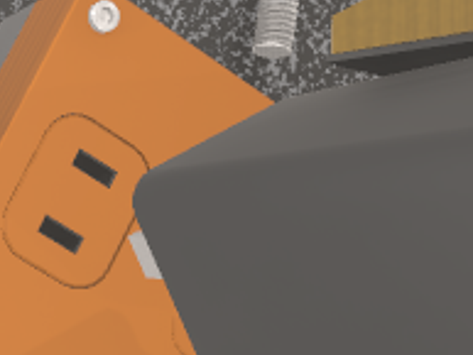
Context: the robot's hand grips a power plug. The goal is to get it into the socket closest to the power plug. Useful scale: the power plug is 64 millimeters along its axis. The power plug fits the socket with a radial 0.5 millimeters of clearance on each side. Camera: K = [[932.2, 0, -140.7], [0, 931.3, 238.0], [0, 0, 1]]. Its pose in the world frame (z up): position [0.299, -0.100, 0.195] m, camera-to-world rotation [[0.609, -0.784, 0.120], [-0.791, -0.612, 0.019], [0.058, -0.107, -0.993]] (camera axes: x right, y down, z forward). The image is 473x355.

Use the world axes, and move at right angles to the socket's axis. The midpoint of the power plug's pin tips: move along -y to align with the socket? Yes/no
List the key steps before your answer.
Move down in the image ≈ -5.6 mm, along [-0.76, -0.64, -0.12]
Move farther from the camera ≈ -0.5 mm, along [0.65, -0.74, -0.19]
y: -5.6 × -0.64 + -0.5 × -0.74 = 4.0 mm
So: no

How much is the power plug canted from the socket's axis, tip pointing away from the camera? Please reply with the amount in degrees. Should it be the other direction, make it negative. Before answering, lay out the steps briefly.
If it were straight, the power plug would be seen about 34° from end-on
It's seen about 33° from end-on
Its tail end leans 34 - 33 = 1° closer to the camera, so its tip points farther from the camera
So: 1

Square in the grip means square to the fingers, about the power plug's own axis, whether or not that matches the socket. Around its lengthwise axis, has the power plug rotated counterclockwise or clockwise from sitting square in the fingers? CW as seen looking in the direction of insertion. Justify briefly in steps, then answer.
Across its tip, its midline runs from (167, 214) to (185, 254)
Square in the fingers, that would run from (176, 211) to (176, 257)
So it's rolled about 26° counterclockwise
So: counterclockwise

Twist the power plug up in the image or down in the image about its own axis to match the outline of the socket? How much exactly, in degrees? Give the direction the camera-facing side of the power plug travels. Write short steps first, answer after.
Across its tip, its midline runs from (167, 214) to (185, 254)
Matched to the socket, that would run from (159, 223) to (194, 245)
So it's rolled about 35° up in the image
So: down, 35 degrees

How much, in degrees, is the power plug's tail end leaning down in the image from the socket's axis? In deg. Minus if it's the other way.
0

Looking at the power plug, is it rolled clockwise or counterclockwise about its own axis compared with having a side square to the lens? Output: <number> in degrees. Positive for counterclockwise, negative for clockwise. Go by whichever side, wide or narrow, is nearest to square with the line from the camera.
25

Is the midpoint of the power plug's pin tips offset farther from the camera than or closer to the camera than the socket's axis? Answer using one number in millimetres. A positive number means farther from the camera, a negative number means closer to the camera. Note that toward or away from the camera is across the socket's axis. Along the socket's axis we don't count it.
0.5

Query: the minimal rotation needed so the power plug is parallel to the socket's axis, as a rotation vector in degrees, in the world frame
[1, 0, 0]

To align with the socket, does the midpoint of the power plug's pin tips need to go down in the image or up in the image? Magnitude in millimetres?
up, 5.6 mm

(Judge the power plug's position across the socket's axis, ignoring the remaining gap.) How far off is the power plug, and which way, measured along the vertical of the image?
5.6 mm toward the bottom

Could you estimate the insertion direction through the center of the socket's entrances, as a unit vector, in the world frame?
[-0.04, 0.22, -0.97]

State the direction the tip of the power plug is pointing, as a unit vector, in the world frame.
[-0.04, 0.21, -0.98]

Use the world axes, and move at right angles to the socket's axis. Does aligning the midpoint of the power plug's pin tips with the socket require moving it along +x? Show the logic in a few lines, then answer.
Move down in the image ≈ -5.6 mm, along [-0.76, -0.64, -0.12]
Move farther from the camera ≈ -0.5 mm, along [0.65, -0.74, -0.19]
x: -5.6 × -0.76 + -0.5 × 0.65 = 3.9 mm
So: yes
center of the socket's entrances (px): (78, 201)
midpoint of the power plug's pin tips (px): (176, 234)
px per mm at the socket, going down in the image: 6.0
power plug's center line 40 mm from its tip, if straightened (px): (416, 234)
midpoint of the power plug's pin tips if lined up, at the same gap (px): (172, 194)
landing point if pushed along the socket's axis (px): (81, 234)
